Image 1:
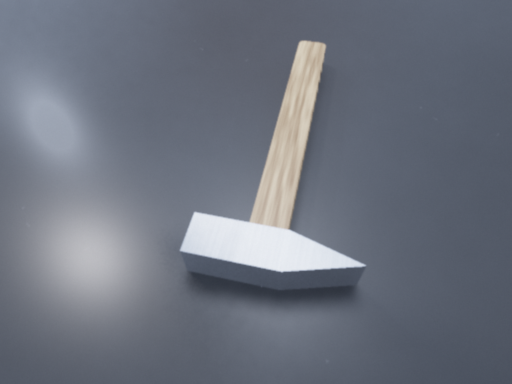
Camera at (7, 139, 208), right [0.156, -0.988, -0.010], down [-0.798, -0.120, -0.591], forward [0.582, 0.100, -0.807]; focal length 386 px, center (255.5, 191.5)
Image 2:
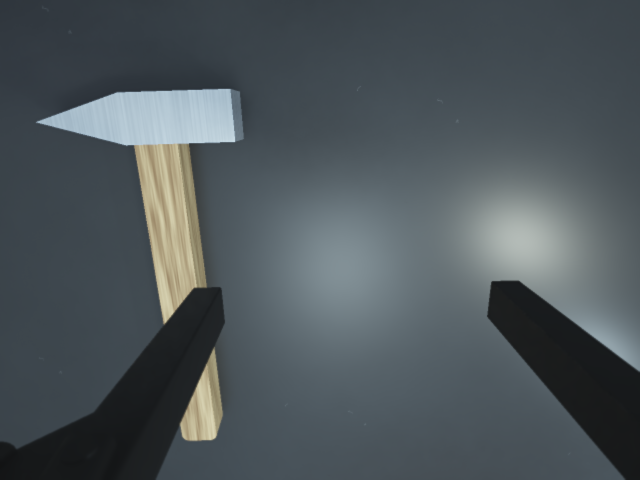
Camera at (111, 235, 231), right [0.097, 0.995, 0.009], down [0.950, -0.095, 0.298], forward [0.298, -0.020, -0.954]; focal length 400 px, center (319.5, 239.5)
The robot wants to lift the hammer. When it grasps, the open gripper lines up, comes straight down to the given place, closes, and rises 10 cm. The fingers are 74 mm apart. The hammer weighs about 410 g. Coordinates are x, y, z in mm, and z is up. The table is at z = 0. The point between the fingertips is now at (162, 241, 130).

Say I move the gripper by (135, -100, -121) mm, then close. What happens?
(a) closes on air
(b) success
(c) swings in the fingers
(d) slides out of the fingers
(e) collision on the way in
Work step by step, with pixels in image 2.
Open fingertips: (149, 418) and (259, 416)
Their height above the table: 9 mm
Way in: clear.
The fingers overlap it by 10 mm from their tips.
Width at the pads: 22 mm
Once gripped, the pads press on it head-on.
Weight: about 410 g
Center of mass: (166, 142), 180 mm horizontally from the middle of where it's gripped
That's more twist than the pads can resist.
Answer: c
